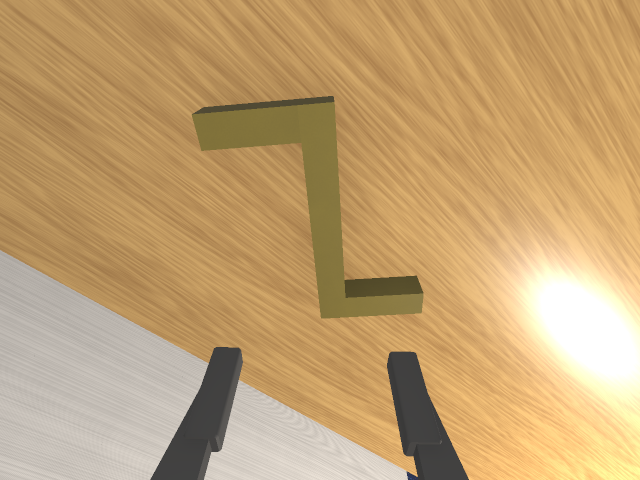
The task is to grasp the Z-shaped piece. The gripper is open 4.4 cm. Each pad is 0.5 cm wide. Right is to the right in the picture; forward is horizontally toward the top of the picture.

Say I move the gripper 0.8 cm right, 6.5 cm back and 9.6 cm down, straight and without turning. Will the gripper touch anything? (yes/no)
no
